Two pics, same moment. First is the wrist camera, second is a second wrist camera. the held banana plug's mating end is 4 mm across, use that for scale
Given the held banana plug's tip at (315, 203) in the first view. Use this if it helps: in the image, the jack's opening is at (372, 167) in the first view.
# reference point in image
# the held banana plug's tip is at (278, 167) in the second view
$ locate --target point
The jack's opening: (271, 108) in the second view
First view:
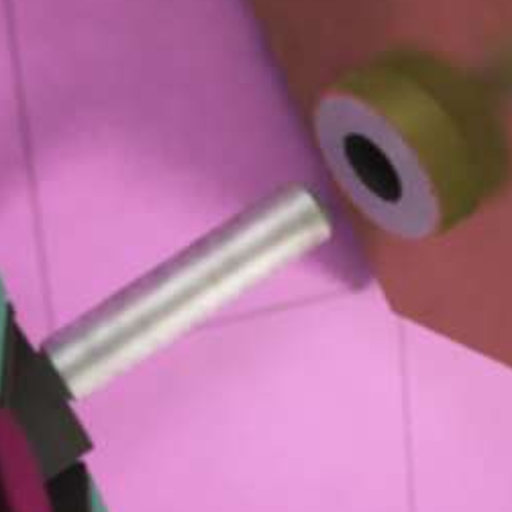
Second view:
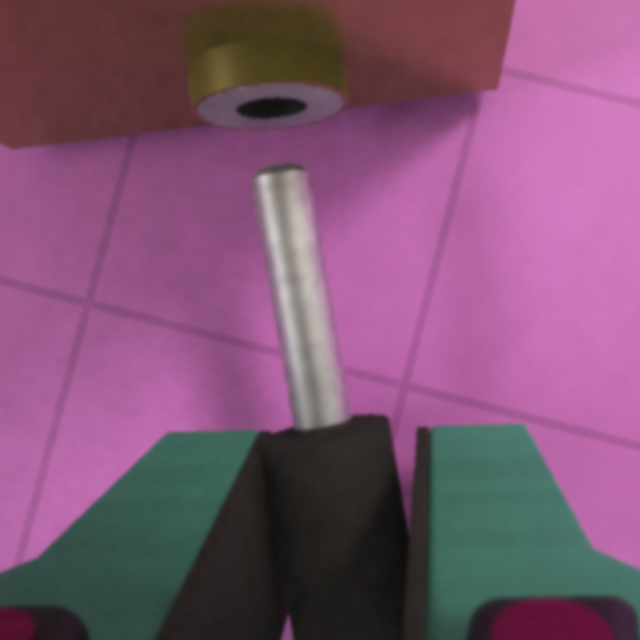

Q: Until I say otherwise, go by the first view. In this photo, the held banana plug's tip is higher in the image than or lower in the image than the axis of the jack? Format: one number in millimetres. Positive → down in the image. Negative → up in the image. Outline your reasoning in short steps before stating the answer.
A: Tip at (315, 203), jack at (372, 167)
Gap along the axis ≈ 4.0 mm
Pushed straight in, it lands at (371, 167)
Its miss has a component of 1.0 px up in the image
Scale that way ≈ 17.69 px/mm
Offset = 1.0 / 17.69 = 0.1 mm
=> -0.1
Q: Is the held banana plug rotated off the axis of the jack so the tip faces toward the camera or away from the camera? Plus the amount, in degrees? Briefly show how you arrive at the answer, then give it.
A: If it were straight, the held banana plug would be seen about 68° from end-on
It's seen about 74° from end-on
Its back end leans 74 - 68 = 6° away from the camera, so its tip points toward the camera
=> Toward, 6°
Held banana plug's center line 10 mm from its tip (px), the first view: (169, 299)
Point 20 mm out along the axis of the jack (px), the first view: (83, 357)
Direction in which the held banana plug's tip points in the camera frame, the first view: [0.84, -0.54, 0.07]
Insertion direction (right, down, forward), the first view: [0.84, -0.51, 0.16]
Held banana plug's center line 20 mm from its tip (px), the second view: (329, 458)
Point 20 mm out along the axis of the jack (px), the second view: (304, 405)
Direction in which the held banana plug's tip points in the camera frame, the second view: [-0.16, -0.99, -0.05]
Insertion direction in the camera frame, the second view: [-0.12, -0.99, 0.04]
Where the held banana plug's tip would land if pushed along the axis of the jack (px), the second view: (272, 108)
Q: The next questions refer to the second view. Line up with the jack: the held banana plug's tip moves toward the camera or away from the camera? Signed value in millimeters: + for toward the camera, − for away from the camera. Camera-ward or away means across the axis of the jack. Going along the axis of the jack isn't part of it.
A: +0.1
